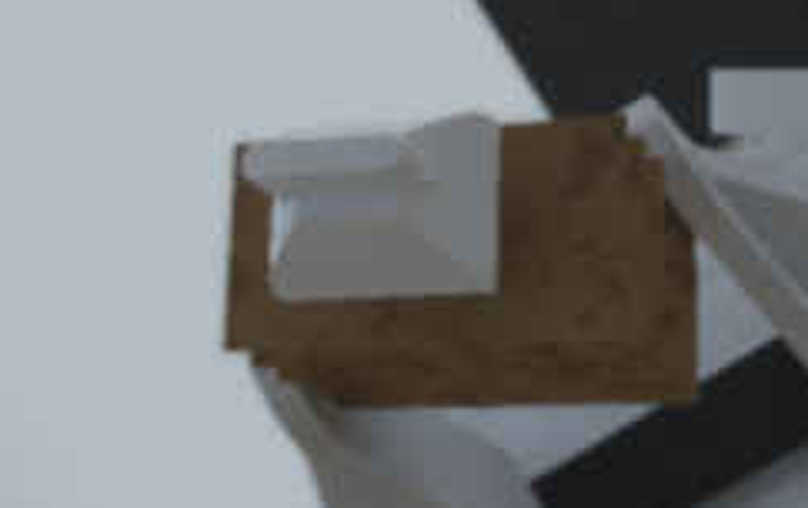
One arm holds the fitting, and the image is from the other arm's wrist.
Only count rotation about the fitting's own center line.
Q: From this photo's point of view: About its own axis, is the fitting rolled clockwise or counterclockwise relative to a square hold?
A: clockwise

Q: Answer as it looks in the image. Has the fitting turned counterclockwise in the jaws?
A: no

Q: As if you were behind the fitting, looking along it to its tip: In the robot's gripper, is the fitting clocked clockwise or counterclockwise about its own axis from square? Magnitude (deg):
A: 29.9° counterclockwise

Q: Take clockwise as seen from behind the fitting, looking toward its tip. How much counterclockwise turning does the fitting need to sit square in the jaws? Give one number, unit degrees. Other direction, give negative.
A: -29.9
